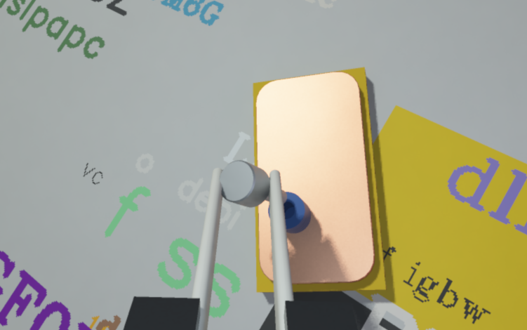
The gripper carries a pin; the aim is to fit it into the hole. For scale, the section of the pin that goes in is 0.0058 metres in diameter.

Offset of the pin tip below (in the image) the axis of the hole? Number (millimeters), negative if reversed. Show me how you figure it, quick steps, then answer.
Leading end at [280, 197], hole at [286, 210]
Gap along the axis ≈ 5.3 mm
Pushed straight in, it lands at [283, 199]
Its miss has a component of 10.4 px toward the top of the picture
Scale that way ≈ 2.61 px/mm
Offset = 10.4 / 2.61 = 4.0 mm
Final answer: -4.0
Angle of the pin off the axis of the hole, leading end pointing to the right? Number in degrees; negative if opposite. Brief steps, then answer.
Leading end at [280, 197]
30 mm back along its center line: [237, 181]
If it were straight, that would be at [257, 178]
The difference has a component of 20.9 px to the left
At about 3.03 px/mm, that's 20.9 / 3.03 = 6.9 mm
Its rear end leans asin(6.9 / 30) = 13° that way, so its leading end points to the right
Final answer: 13
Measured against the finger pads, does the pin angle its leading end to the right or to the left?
right
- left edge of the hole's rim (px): [277, 210]
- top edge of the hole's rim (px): [286, 201]
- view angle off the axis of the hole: 16°
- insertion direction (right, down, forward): [0.29, 0.28, 0.92]
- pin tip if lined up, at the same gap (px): [283, 207]
